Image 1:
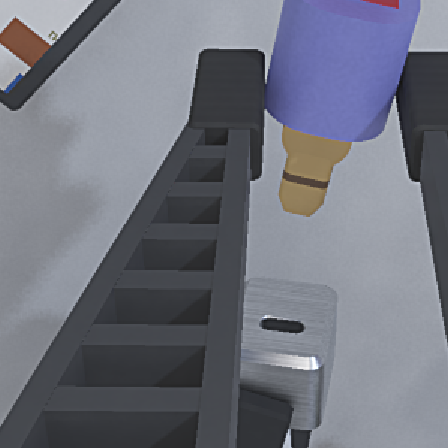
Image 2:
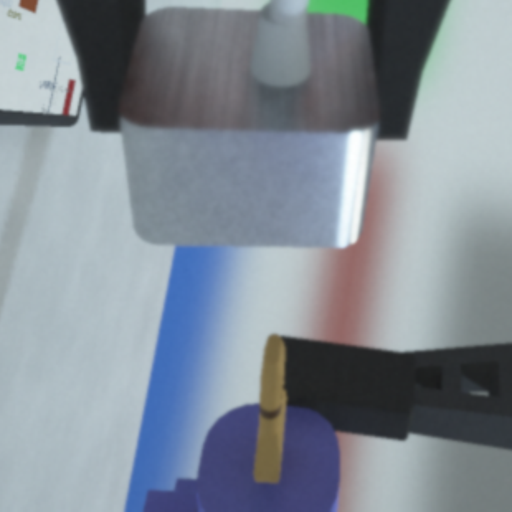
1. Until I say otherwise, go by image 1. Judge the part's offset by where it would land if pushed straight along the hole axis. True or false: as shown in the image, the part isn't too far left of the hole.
True
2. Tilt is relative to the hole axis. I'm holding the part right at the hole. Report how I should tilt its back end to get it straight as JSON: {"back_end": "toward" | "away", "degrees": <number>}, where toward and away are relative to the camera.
{"back_end": "away", "degrees": 2}
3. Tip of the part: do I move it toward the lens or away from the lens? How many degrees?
Toward the lens, 2°
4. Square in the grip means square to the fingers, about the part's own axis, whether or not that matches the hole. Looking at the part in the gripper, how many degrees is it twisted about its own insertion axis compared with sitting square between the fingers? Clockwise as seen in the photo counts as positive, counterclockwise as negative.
6°
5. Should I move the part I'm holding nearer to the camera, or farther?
I should move it farther.
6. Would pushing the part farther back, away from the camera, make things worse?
No
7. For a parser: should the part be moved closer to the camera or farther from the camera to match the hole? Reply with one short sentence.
It should be moved farther from the camera.
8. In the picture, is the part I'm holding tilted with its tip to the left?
Yes
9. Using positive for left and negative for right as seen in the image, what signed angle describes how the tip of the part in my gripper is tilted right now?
10°
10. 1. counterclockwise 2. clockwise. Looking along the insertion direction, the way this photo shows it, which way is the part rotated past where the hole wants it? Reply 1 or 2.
1
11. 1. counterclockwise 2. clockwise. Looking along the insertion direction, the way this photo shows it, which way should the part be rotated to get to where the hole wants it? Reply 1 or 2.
2
